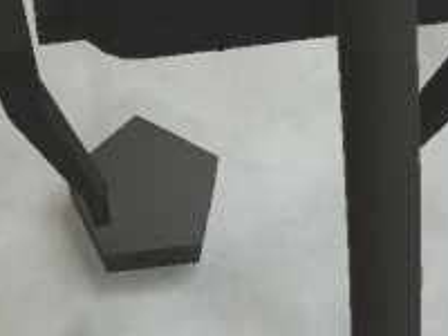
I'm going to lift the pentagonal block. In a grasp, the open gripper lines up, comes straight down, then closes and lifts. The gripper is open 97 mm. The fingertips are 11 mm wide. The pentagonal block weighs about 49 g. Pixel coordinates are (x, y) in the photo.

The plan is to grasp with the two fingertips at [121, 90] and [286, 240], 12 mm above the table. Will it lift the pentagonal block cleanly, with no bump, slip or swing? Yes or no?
No
